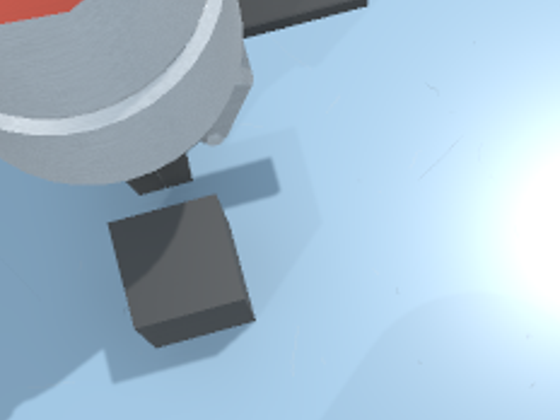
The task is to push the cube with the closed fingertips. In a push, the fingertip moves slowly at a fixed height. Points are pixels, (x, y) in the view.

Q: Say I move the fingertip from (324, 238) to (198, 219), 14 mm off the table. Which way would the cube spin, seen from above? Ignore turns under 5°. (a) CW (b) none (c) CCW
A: c

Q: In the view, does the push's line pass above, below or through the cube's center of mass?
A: Above it
